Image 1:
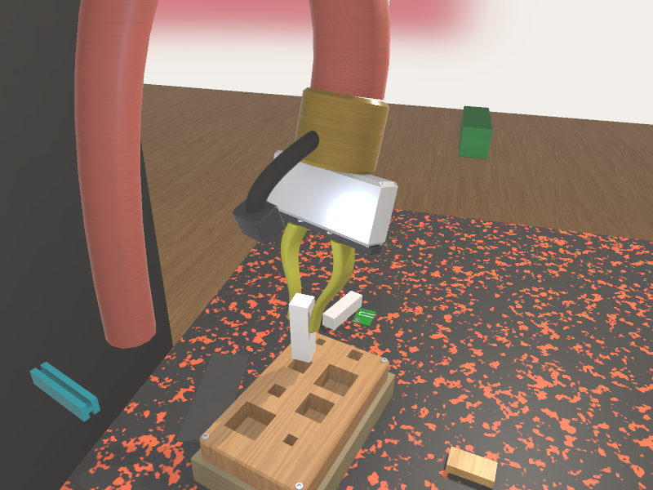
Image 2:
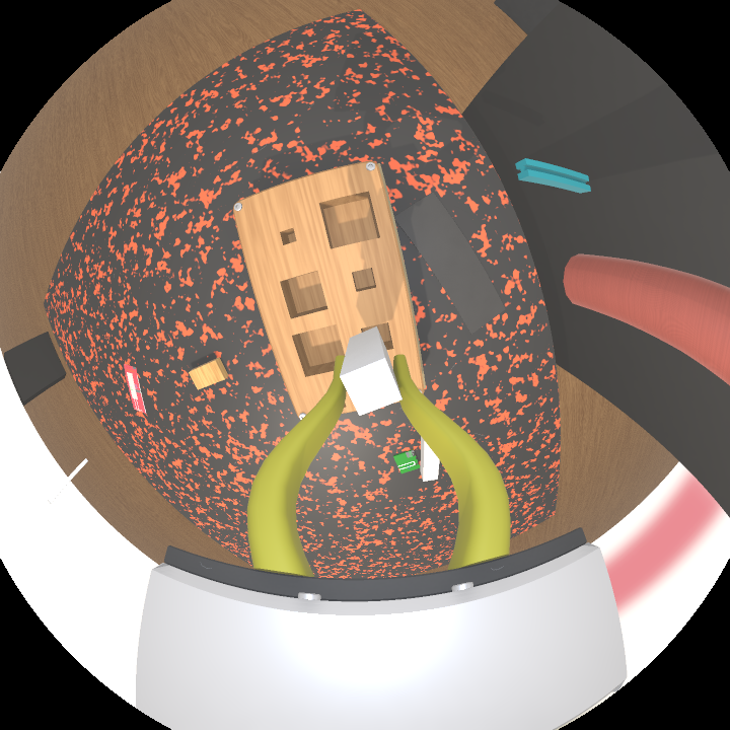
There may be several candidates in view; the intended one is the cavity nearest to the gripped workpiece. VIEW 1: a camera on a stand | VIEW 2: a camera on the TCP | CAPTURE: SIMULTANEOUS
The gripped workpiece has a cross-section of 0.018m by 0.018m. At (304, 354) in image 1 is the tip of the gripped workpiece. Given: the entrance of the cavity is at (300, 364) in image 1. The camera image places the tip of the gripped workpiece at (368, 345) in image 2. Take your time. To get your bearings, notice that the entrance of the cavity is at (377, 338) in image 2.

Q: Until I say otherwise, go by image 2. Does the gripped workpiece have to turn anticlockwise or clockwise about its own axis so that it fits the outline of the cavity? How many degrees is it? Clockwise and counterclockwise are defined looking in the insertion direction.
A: 10° clockwise
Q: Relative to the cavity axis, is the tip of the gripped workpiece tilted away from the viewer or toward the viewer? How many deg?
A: 4° away
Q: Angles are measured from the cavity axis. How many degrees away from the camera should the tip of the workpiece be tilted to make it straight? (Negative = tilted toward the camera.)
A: -4°
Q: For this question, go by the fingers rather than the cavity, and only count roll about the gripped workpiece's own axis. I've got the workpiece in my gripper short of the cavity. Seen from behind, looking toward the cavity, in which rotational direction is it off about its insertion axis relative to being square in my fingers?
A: Counter-clockwise
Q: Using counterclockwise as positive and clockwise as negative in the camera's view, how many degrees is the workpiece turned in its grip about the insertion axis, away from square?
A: +23°
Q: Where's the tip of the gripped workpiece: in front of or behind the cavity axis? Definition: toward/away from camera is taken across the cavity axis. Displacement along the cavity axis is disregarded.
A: In front
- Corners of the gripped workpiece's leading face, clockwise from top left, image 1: (298, 346), (315, 350), (309, 362), (291, 358)
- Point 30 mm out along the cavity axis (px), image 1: (300, 341)
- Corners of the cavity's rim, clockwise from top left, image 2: (360, 328), (388, 322), (393, 348), (366, 354)
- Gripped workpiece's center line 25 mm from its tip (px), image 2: (369, 356)
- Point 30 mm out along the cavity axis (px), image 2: (380, 353)
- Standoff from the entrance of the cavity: 17.7 mm
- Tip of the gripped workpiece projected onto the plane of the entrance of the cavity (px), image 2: (368, 337)
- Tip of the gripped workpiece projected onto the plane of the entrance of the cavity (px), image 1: (303, 368)
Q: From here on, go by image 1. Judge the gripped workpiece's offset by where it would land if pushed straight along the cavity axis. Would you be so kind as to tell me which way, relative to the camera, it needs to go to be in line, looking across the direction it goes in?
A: Away from the camera
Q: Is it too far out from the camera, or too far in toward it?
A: Too far in toward the camera, 5.3 mm.
